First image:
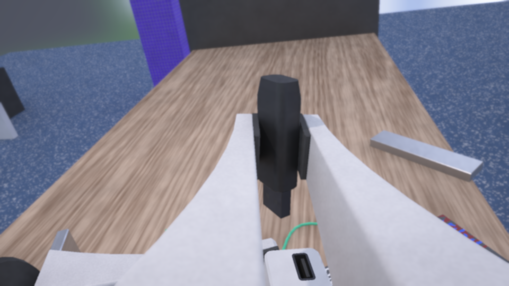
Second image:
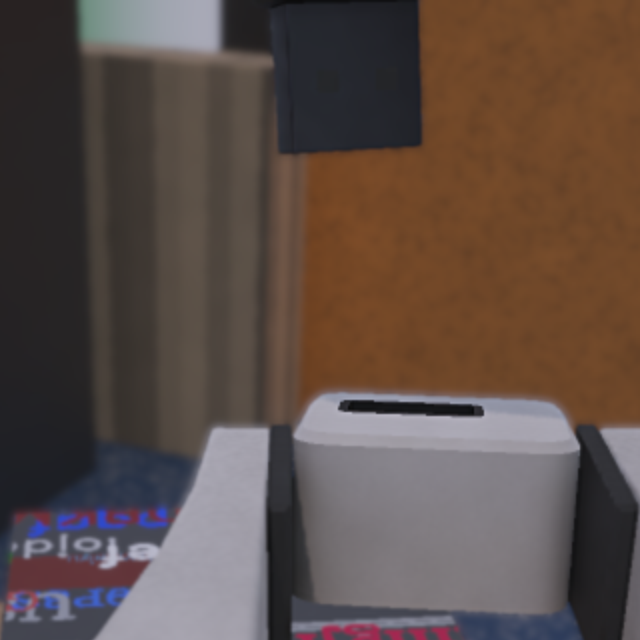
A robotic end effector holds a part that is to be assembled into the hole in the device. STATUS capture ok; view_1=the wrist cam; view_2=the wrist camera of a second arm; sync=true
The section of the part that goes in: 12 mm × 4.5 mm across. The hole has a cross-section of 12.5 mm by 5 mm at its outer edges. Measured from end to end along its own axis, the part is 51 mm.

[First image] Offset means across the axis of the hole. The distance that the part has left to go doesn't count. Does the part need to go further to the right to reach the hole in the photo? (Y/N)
Y

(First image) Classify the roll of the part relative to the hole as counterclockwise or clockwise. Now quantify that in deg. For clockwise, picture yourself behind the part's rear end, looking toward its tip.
25° counterclockwise

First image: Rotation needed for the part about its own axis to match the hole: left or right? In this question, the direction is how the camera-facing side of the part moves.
left

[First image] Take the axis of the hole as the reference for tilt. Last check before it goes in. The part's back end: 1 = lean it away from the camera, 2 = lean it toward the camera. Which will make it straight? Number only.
2

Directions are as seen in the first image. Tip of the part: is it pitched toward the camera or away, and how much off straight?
Toward, 4°

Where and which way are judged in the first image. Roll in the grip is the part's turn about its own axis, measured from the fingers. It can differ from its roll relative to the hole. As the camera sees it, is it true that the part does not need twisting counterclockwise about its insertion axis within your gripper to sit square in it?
Yes

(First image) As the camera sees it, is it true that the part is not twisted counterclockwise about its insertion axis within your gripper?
No

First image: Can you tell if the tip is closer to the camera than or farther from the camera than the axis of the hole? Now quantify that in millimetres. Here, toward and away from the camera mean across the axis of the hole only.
2.5 mm farther

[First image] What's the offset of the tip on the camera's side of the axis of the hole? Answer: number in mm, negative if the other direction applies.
-2.5

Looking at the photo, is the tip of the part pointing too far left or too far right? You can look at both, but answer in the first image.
It's pointing too far right.

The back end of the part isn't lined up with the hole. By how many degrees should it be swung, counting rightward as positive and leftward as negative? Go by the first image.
+3°
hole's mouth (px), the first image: (303, 266)
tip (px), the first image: (276, 209)
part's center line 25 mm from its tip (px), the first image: (277, 150)
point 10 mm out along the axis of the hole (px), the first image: (305, 247)
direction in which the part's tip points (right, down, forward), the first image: [0.01, 0.92, 0.39]
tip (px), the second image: (350, 151)
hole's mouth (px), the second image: (411, 408)
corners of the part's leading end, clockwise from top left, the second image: (276, 155), (403, 147), (424, 147), (293, 154)
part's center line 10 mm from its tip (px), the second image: (345, 27)
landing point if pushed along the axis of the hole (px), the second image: (342, 428)
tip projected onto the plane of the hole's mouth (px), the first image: (272, 257)
